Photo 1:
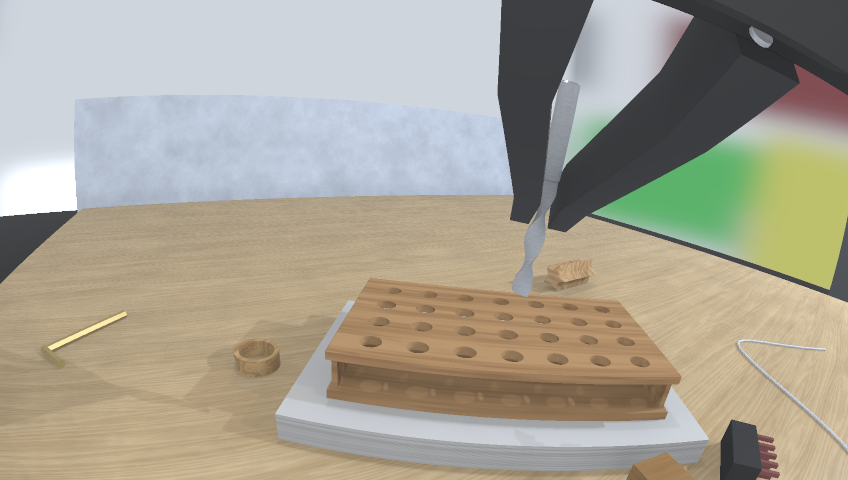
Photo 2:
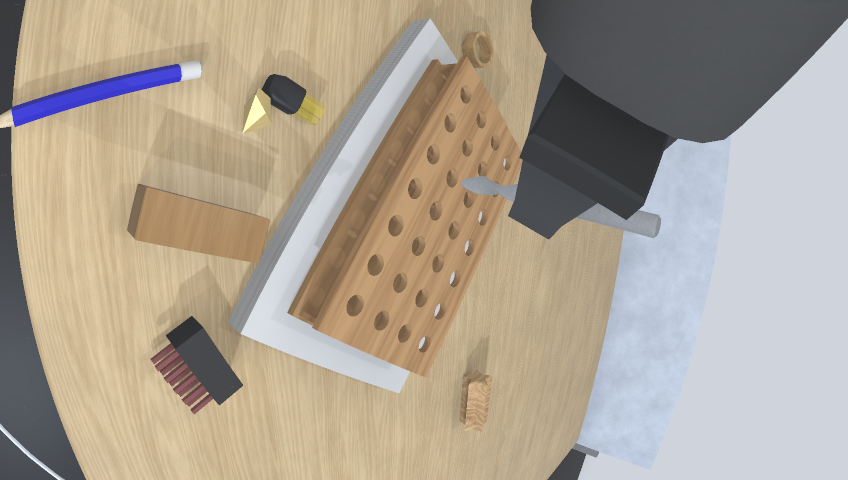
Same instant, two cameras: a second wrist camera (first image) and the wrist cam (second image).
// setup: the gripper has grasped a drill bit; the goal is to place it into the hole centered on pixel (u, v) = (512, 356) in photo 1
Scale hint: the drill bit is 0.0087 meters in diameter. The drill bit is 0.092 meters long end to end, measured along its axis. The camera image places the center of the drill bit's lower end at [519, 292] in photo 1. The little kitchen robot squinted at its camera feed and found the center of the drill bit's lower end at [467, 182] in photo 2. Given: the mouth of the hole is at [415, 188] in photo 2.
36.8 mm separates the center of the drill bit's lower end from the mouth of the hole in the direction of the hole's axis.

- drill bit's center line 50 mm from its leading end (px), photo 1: [548, 182]
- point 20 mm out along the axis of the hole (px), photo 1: [518, 319]
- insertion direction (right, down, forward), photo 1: [-0.08, 0.96, 0.25]
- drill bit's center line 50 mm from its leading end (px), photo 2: [559, 202]
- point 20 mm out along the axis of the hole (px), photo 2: [444, 192]
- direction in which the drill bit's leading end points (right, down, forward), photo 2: [-0.70, -0.25, 0.67]
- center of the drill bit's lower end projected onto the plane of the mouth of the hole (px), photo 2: [410, 175]
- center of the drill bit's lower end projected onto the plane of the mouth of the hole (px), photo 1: [507, 363]

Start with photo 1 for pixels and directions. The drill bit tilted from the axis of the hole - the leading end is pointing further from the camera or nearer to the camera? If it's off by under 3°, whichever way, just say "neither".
neither

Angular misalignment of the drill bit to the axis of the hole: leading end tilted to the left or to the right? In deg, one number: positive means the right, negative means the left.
-6

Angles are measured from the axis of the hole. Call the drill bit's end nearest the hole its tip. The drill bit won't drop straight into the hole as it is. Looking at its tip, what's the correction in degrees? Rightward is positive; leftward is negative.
+6°

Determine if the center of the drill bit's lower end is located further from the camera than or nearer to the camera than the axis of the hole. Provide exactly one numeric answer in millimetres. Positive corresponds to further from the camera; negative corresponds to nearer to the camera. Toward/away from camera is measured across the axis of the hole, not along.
-8.5

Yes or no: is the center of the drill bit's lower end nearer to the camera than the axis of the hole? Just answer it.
yes
